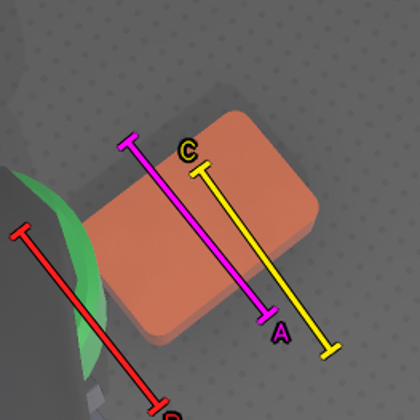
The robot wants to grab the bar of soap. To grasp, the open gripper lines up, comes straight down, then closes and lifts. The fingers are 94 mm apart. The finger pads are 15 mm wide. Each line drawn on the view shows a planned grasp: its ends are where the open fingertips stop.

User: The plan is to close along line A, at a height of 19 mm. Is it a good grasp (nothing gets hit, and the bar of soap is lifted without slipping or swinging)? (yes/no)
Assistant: yes
